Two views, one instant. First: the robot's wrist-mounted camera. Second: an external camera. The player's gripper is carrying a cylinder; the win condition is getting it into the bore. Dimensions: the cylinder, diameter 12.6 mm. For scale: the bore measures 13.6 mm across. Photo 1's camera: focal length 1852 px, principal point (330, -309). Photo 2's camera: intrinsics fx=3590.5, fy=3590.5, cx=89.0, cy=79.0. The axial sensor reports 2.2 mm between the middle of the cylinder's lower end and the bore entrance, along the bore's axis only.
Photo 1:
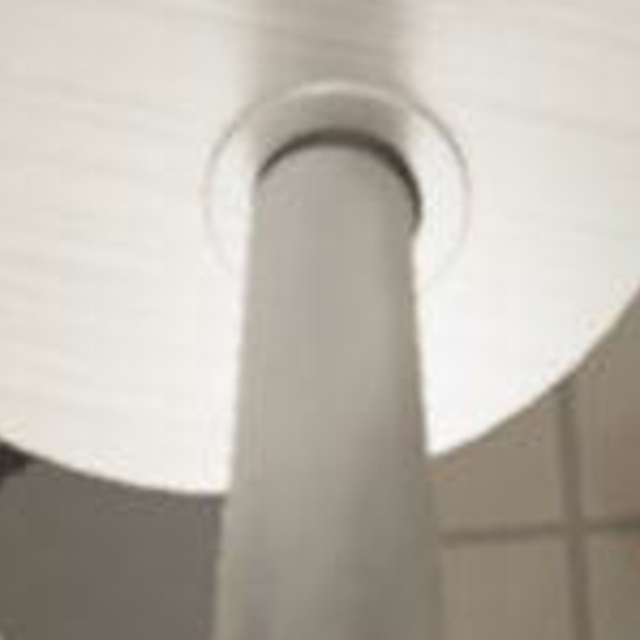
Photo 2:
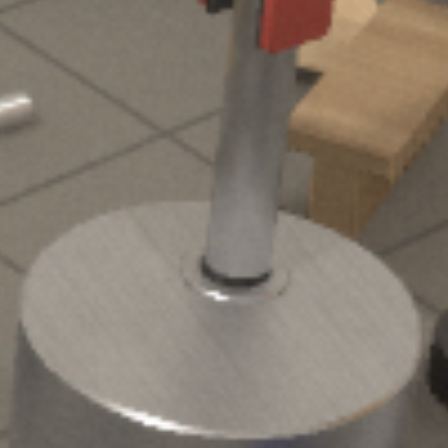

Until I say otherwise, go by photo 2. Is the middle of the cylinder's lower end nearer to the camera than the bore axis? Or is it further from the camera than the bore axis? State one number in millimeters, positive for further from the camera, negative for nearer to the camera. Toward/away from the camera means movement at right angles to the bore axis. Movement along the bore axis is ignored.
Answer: -0.4
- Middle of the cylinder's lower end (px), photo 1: (330, 221)
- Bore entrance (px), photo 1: (337, 207)
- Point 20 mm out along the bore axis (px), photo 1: (336, 369)
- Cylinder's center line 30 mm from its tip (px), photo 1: (330, 497)
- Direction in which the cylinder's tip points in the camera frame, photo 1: [0.00, -0.28, 0.96]
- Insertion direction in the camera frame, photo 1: [0.01, -0.27, 0.96]
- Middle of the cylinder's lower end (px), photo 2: (237, 259)
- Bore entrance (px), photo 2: (235, 267)
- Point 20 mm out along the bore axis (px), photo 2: (246, 177)
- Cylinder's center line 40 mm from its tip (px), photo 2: (260, 74)
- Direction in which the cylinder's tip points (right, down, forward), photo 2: [-0.08, 0.86, 0.51]
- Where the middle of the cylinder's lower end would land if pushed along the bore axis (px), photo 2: (236, 268)
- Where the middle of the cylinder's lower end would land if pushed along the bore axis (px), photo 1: (330, 206)

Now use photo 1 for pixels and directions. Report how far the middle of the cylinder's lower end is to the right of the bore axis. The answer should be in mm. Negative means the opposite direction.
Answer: -0.5
